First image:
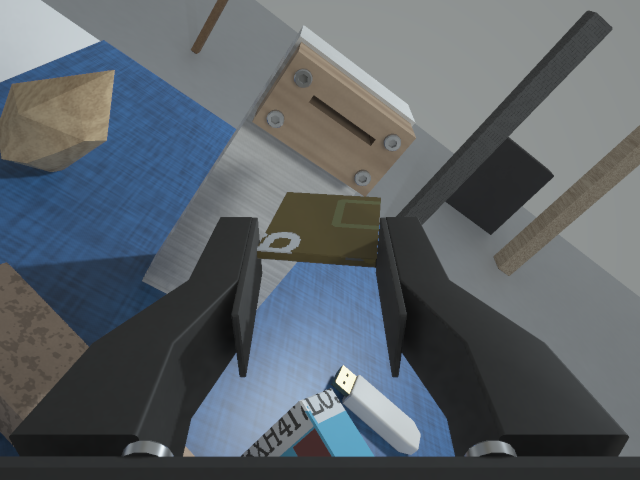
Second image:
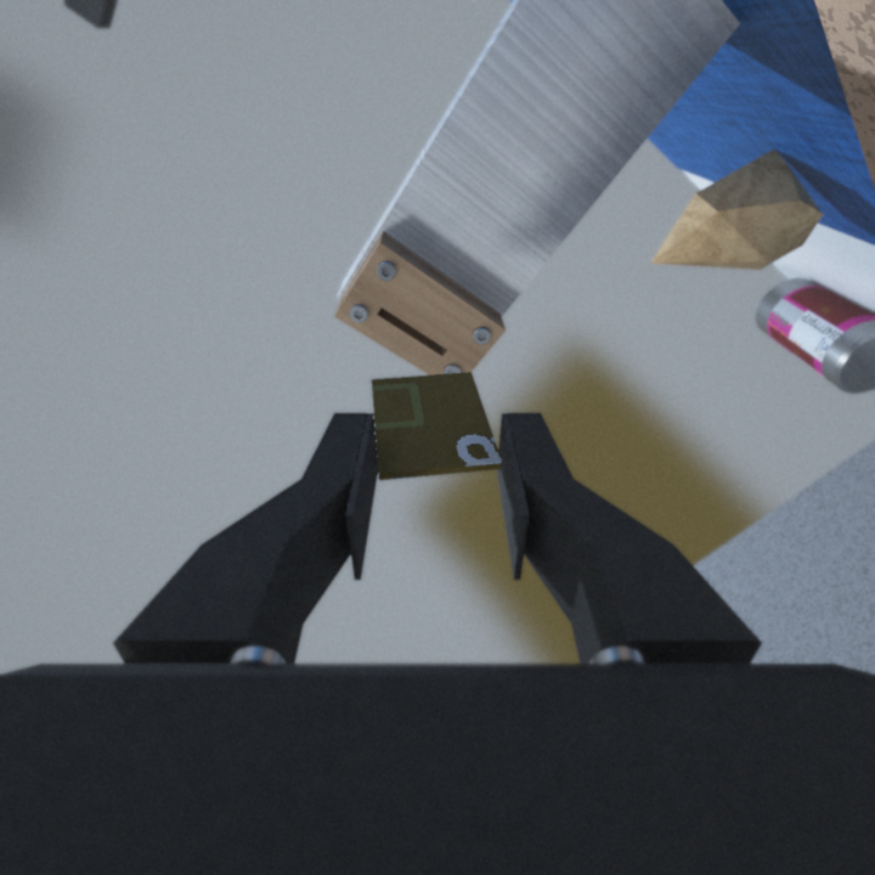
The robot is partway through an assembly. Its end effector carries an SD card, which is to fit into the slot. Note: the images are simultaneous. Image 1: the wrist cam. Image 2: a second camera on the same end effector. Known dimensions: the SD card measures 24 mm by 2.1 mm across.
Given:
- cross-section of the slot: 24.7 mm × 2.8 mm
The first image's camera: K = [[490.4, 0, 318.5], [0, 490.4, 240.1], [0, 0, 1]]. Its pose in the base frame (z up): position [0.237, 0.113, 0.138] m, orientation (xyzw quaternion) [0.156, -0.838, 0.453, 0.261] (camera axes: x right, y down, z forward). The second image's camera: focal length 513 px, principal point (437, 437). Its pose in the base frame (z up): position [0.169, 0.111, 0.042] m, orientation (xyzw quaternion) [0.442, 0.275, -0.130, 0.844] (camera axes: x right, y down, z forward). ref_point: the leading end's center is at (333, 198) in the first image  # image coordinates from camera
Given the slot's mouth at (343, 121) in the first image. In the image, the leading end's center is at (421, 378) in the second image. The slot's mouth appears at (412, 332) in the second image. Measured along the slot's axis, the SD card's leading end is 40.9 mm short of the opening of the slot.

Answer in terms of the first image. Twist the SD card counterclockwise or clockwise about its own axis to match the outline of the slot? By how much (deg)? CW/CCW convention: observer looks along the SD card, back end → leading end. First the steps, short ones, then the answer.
Across its leading end, its midline runs from (287, 195) to (380, 201)
Matched to the slot, that would run from (295, 170) to (370, 225)
So it's rolled about 35° counterclockwise
Answer: clockwise, 35°
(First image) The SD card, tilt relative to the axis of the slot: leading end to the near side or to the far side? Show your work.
Leading end at (333, 198)
30 mm back along its center line: (316, 254)
If it were straight, that would be at (333, 267)
The difference has a component of 12.3 px to the near side
At about 4.05 px/mm, that's 12.3 / 4.05 = 3.0 mm
Its back end leans asin(3.0 / 30) = 6° that way, so its leading end points to the far side
Answer: far side
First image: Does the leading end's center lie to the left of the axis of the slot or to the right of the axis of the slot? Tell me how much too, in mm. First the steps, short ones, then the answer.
Leading end at (333, 198), slot at (343, 121)
Gap along the axis ≈ 40.9 mm
Pushed straight in, it lands at (333, 139)
Its miss has a component of 9.9 px left
Scale that way ≈ 3.11 px/mm
Offset = 9.9 / 3.11 = 3.2 mm
Answer: left, 3.2 mm
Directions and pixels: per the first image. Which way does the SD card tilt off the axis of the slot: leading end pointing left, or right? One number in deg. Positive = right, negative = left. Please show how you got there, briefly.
Leading end at (333, 198)
30 mm back along its center line: (316, 254)
If it were straight, that would be at (333, 267)
The difference has a component of 16.3 px left
At about 4.94 px/mm, that's 16.3 / 4.94 = 3.3 mm
Its back end leans asin(3.3 / 30) = 6° that way, so its leading end points right
Answer: 6
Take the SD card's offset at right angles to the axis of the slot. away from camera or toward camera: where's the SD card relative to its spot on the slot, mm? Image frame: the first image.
away from camera, 5.9 mm
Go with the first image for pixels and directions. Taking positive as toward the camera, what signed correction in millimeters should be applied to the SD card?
+5.9 mm
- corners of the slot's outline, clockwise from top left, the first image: (313, 95), (376, 139), (370, 146), (308, 102)
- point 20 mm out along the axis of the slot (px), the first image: (344, 144)
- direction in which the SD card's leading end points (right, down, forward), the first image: [0.14, -0.45, 0.88]
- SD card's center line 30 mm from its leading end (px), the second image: (439, 464)
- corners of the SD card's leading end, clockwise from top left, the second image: (371, 378), (471, 371), (471, 378), (371, 386)
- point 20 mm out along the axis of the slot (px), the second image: (411, 361)
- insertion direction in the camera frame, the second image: [-0.02, -0.57, 0.82]
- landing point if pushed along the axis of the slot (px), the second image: (422, 314)
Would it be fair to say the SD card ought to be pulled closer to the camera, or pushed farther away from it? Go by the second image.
pushed
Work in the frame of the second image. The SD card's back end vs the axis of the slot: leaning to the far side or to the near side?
far side
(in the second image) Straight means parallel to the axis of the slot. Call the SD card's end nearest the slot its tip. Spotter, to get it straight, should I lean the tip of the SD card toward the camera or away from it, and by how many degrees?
Away from the camera, 5°
